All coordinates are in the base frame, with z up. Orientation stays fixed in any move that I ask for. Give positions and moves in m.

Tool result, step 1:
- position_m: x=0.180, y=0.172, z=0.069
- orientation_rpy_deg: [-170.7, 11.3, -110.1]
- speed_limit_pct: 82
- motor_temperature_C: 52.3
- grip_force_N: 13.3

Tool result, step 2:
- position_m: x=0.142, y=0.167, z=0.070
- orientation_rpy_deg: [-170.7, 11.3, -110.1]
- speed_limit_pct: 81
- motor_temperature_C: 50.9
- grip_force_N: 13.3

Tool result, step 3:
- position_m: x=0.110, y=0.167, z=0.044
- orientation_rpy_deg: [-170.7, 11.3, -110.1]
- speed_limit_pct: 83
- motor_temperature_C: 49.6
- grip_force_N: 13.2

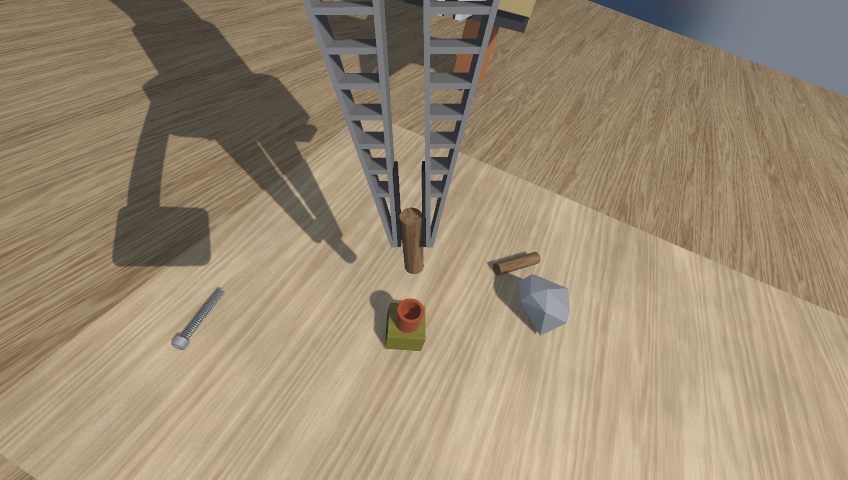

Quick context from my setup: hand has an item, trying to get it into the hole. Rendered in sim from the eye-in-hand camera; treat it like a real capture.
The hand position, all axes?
x=0.110, y=0.167, z=0.044
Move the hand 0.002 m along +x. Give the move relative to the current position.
x=0.002, y=0.000, z=0.000
